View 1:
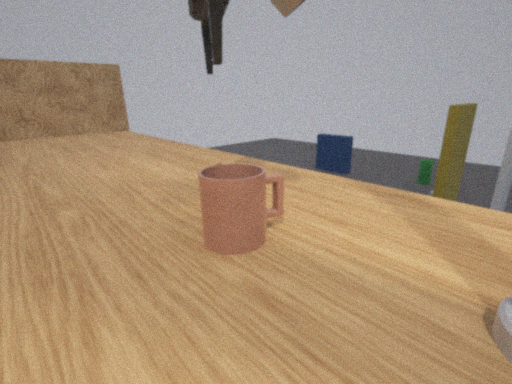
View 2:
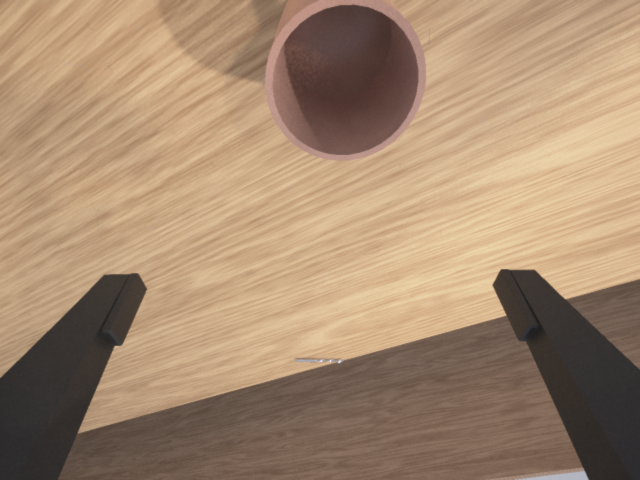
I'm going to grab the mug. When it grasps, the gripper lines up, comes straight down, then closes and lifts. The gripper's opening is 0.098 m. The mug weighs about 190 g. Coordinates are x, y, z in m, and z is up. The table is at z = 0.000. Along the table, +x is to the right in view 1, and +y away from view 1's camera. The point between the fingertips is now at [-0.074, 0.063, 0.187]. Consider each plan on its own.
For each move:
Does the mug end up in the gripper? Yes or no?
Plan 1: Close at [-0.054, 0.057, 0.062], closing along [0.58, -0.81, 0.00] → Yes
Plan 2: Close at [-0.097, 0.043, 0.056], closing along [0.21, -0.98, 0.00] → No
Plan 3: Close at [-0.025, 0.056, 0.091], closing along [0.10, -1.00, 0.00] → No
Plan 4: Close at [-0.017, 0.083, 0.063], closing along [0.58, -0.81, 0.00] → Yes
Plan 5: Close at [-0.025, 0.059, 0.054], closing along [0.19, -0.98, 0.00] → Yes
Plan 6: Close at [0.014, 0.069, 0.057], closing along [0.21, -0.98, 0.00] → No
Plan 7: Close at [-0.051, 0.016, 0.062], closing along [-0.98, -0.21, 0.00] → No
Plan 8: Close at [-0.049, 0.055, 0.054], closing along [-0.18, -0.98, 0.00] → Yes
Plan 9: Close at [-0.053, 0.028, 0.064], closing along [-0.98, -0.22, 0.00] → No
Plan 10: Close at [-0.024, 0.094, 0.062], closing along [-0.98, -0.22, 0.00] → No
